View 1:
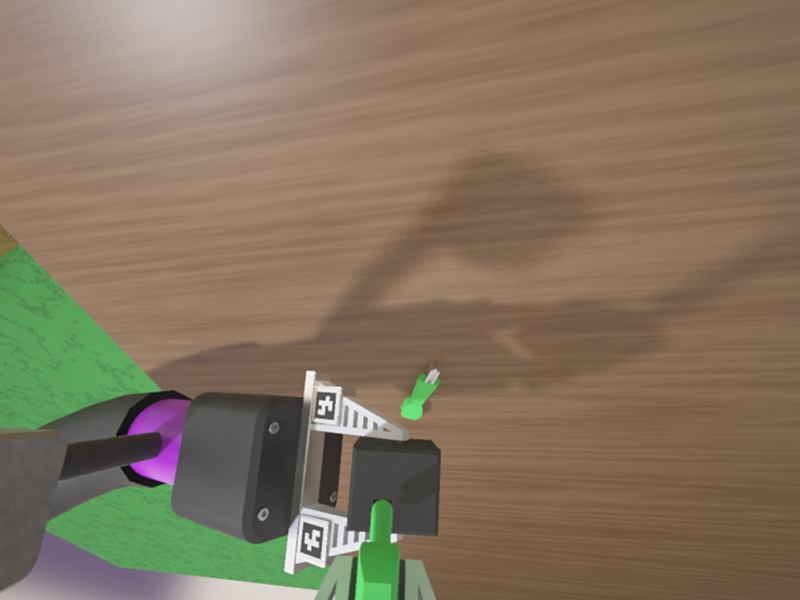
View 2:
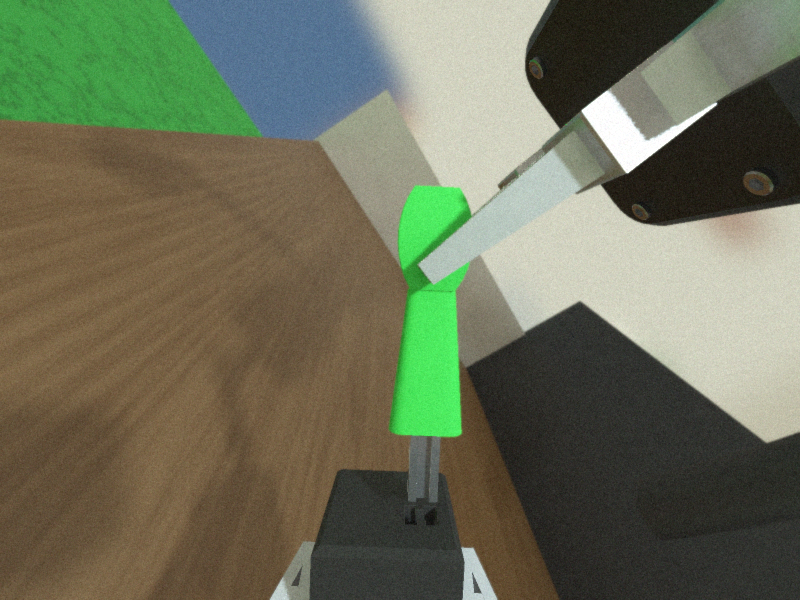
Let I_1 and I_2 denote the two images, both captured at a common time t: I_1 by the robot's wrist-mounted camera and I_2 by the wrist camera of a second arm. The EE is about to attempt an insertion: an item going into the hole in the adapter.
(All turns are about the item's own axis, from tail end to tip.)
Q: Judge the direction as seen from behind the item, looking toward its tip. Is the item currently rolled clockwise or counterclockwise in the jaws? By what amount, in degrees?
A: 0 degrees
